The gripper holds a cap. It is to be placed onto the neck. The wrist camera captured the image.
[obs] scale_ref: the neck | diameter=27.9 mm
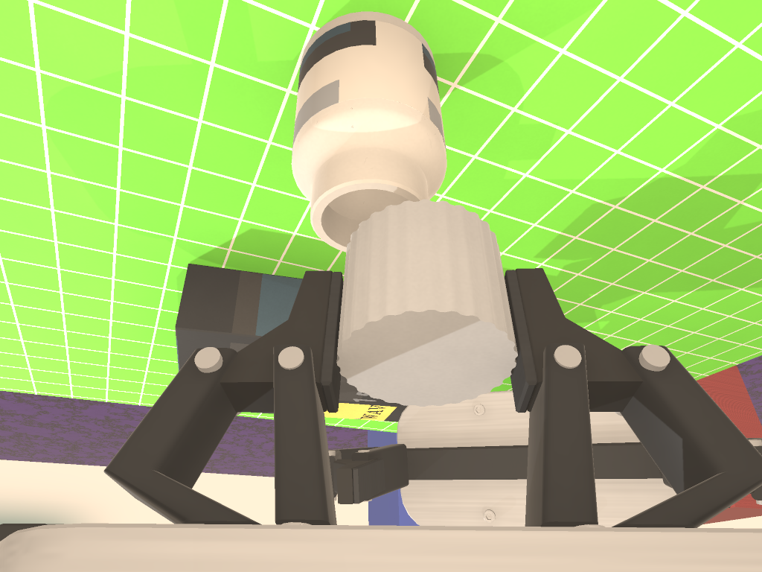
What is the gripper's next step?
Swing the cap's tail end 2° right and 9° farther from the camera, pivoting on its leading end. Shift the cap 1.14 cm left and 0.25 cm closer to the camera. Then guide it straight on.
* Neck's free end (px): (370, 222)
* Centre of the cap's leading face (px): (421, 257)
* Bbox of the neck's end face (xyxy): [312, 182, 427, 255]
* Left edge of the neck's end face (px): (313, 225)
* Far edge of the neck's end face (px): (374, 255)
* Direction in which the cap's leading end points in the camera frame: [0.02, -0.76, 0.65]
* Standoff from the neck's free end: 0.90 cm
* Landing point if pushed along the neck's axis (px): (419, 226)
